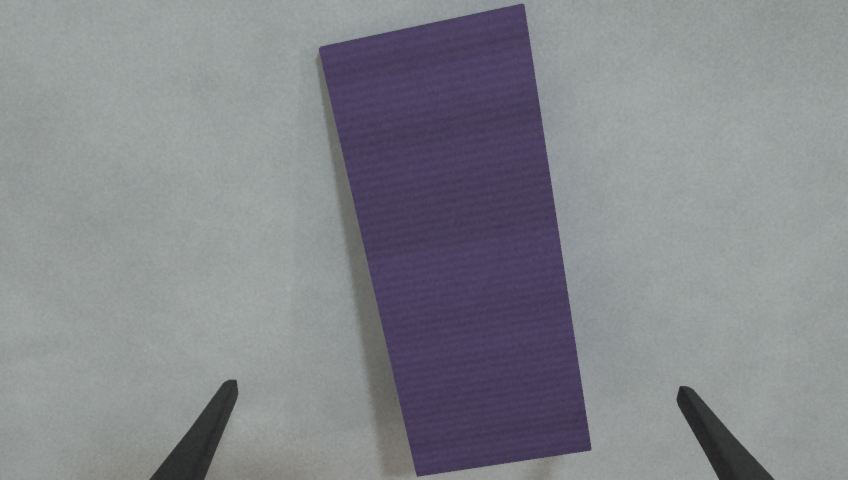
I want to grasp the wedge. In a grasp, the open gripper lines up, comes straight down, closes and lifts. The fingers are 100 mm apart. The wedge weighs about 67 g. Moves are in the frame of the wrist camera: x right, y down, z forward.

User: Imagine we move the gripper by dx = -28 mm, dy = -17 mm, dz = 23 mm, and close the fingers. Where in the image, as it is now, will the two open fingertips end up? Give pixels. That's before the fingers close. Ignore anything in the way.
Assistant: [155, 301] and [535, 307]

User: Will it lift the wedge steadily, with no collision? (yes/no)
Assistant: no
